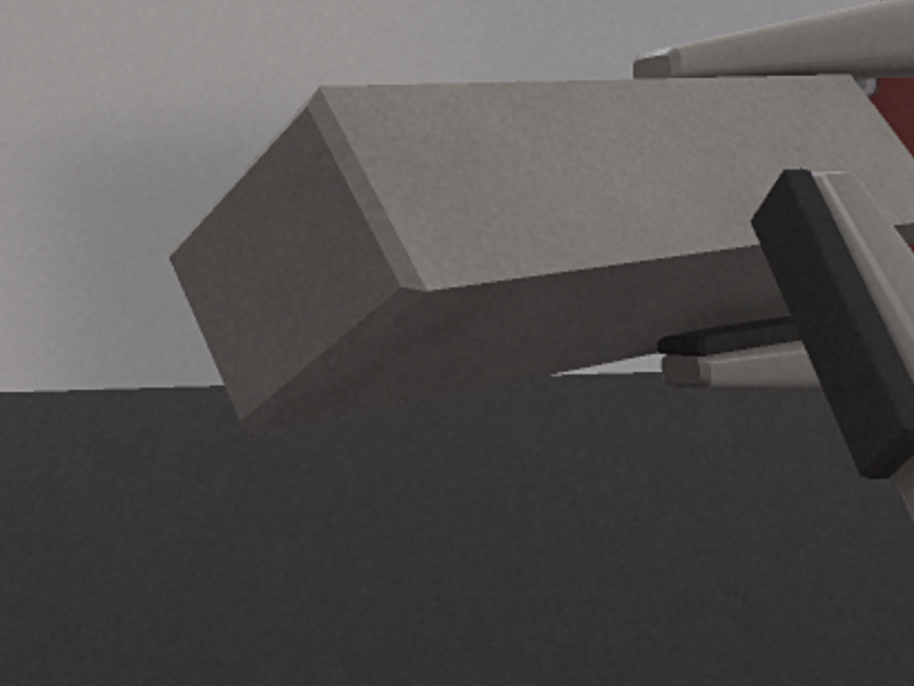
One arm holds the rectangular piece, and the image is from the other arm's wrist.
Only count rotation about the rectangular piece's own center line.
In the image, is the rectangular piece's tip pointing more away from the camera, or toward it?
toward
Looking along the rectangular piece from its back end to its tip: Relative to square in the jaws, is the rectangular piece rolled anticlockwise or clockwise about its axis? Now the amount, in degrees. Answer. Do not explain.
29° clockwise
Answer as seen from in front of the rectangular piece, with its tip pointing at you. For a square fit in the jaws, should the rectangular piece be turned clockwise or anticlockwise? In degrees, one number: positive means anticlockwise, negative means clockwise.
-29
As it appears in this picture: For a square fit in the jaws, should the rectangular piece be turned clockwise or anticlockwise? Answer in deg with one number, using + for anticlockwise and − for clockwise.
-29
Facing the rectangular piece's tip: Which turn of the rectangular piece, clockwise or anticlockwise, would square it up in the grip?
clockwise
